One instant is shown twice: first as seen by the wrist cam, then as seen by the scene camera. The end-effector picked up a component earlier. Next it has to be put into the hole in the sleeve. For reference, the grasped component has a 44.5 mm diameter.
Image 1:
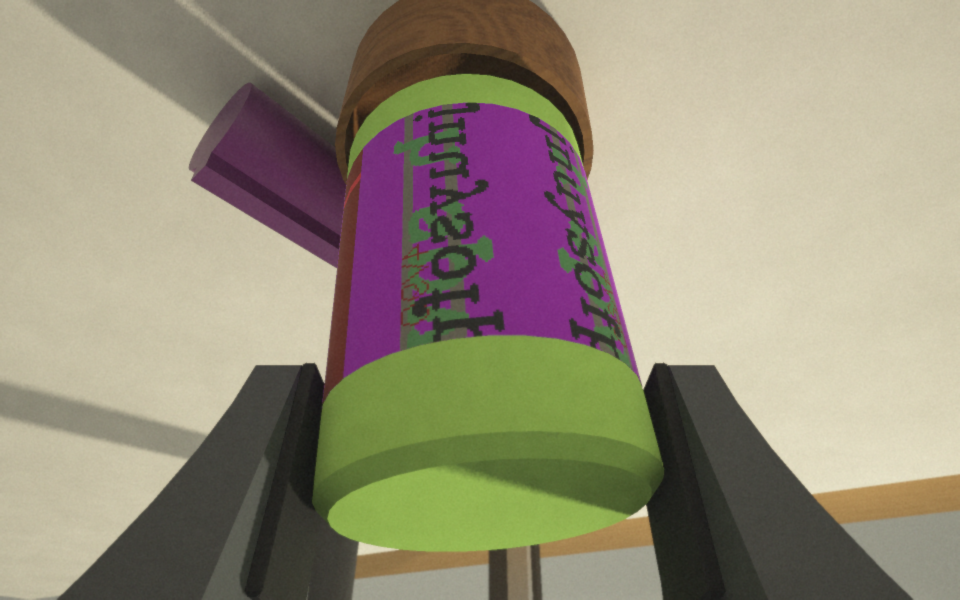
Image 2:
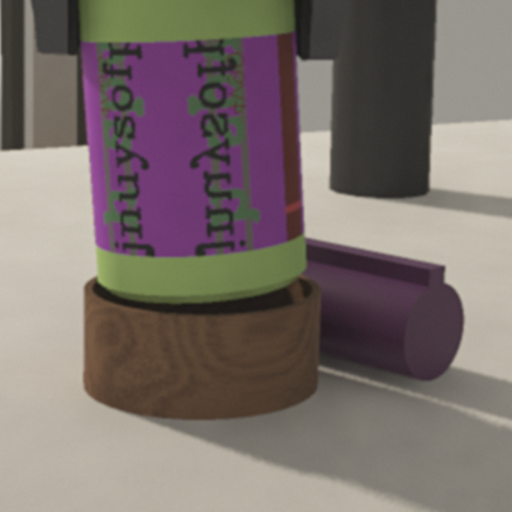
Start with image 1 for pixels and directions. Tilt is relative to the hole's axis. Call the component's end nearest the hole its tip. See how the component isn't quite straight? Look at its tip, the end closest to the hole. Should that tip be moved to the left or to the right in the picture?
Right

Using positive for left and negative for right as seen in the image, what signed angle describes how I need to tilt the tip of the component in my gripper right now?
-4°
